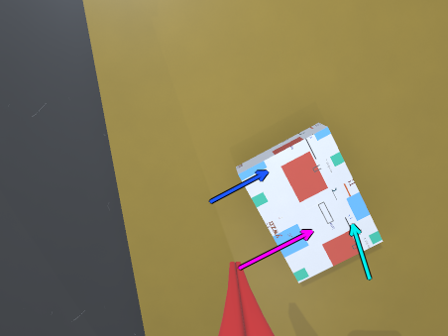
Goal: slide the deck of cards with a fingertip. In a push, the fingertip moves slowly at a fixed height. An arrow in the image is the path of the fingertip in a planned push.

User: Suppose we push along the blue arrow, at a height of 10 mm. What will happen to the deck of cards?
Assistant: It slides, and turns clockwise by about 15° (seen from above).
